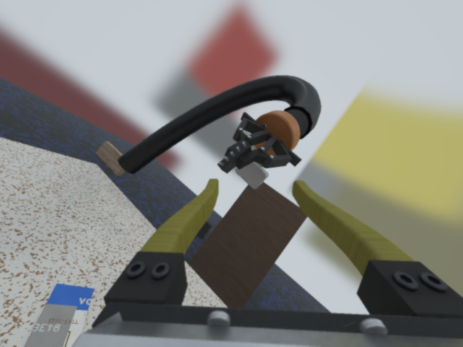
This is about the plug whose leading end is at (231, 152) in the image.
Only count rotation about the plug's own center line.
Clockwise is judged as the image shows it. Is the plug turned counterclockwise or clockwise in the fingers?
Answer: Clockwise

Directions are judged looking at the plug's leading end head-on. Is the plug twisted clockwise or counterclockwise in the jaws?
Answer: Clockwise
